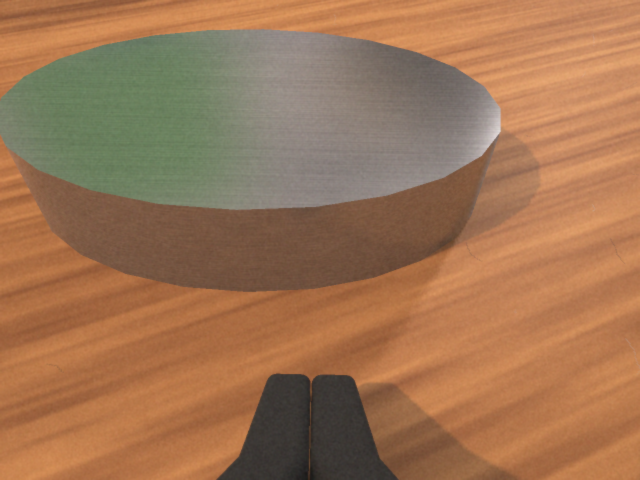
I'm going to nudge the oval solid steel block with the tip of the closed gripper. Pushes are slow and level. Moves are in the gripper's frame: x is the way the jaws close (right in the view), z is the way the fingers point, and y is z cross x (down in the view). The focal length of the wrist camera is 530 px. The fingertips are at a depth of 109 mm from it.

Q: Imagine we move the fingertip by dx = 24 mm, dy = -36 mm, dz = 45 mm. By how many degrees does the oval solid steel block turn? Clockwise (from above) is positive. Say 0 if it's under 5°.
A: -18

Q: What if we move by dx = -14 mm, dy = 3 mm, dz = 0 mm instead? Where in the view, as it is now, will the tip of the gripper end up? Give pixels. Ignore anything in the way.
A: (243, 426)

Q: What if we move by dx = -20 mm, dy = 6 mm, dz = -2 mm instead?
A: (213, 441)

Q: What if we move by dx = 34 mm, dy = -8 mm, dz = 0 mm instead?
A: (476, 378)

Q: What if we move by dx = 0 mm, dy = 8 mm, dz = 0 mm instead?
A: (309, 448)
